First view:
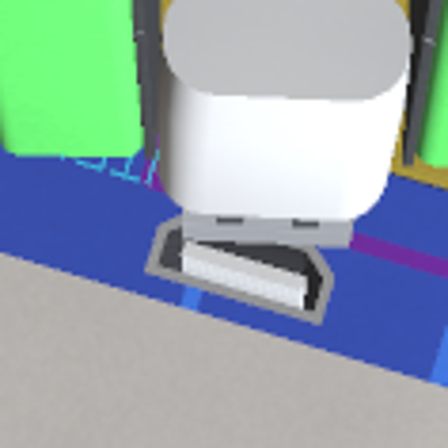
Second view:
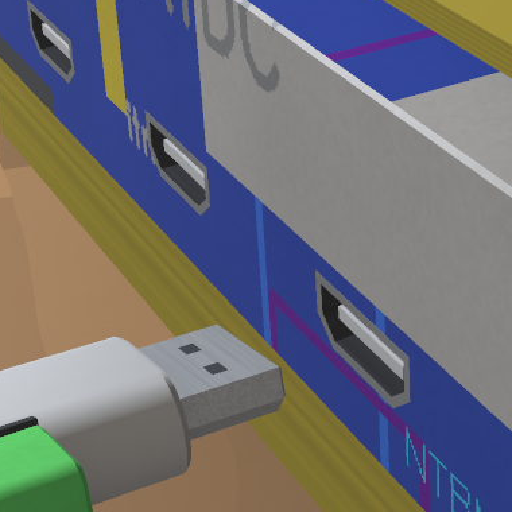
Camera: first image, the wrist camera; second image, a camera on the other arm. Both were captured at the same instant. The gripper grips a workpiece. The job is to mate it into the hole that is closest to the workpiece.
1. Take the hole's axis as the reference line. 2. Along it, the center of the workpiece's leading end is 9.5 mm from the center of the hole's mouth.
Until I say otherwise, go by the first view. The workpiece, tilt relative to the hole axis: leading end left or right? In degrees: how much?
left, 2.0°
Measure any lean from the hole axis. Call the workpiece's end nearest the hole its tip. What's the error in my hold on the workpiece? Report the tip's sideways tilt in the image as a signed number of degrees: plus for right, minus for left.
-2.0°
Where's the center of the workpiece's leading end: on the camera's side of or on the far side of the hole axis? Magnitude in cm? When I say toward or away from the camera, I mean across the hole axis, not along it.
camera's side, 0.05 cm
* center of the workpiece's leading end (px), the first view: (266, 217)
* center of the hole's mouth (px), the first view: (243, 261)
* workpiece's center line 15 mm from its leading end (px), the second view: (83, 423)
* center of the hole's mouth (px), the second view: (361, 344)
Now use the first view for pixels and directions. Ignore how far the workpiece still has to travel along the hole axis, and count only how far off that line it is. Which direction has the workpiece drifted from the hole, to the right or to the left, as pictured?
It has drifted to the right.
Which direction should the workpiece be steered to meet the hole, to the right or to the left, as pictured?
It should be steered to the left.
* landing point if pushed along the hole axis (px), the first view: (264, 268)
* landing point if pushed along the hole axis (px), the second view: (350, 334)
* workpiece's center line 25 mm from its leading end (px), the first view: (284, 59)
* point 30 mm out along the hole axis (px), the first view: (246, 81)
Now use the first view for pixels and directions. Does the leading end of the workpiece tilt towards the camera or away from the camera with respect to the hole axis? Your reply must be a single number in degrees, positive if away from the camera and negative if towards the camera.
0.6
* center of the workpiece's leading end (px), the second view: (253, 368)
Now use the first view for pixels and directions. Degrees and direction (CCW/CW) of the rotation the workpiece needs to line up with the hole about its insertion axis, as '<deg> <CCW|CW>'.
15.0 CW
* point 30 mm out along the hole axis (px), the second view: (28, 463)
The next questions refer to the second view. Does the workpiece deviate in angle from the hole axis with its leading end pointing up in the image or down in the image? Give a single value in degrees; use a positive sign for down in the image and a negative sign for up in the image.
1.3
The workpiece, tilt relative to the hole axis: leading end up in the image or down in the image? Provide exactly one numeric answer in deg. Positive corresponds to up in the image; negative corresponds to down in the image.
-1.3
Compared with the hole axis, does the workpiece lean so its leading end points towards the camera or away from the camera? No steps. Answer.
towards
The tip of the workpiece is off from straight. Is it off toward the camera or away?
toward
